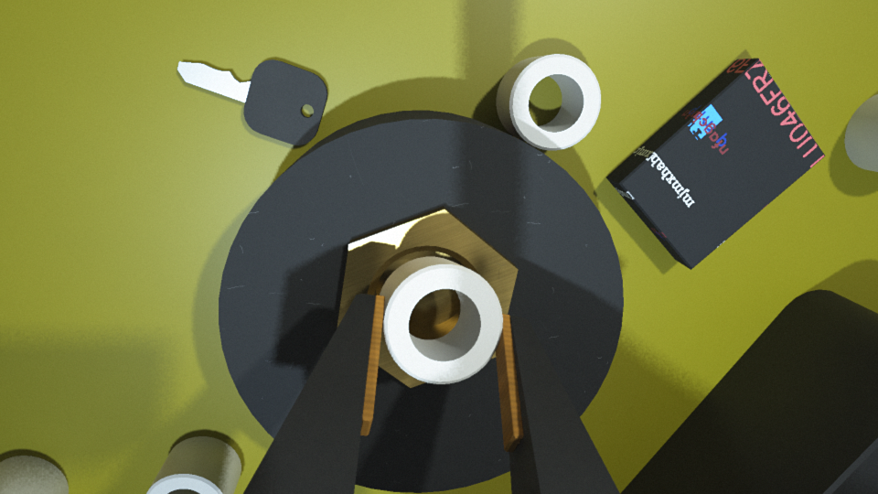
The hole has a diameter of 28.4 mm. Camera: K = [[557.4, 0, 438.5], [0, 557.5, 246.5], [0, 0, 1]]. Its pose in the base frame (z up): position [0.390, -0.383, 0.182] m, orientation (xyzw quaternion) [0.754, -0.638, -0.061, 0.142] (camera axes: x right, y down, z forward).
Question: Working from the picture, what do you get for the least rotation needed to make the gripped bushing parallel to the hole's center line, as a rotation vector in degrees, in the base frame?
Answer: [-3, -14, 0]

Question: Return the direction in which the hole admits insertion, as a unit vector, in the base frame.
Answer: [0.00, 0.00, -1.00]

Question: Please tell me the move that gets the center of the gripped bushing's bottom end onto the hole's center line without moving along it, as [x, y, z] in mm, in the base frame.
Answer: [-1.6, 0.0, 0.0]

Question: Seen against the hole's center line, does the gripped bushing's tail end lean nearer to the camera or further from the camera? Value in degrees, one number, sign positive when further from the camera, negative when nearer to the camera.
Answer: -12

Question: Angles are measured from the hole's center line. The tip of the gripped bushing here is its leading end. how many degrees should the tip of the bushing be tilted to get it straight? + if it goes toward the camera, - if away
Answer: +12°

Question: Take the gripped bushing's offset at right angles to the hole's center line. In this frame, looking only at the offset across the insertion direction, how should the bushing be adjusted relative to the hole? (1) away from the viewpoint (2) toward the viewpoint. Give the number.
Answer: 1

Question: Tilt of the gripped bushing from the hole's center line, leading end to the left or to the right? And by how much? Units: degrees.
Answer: 7 degrees left

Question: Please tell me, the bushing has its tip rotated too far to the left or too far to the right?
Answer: Too far to the left.
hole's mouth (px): (426, 302)
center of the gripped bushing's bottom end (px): (429, 308)
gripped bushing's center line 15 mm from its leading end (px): (440, 320)
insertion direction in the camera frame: [-0.09, -0.29, 0.95]
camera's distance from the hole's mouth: 15.2 cm
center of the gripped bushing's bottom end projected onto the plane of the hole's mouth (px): (427, 297)
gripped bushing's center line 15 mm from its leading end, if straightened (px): (434, 334)
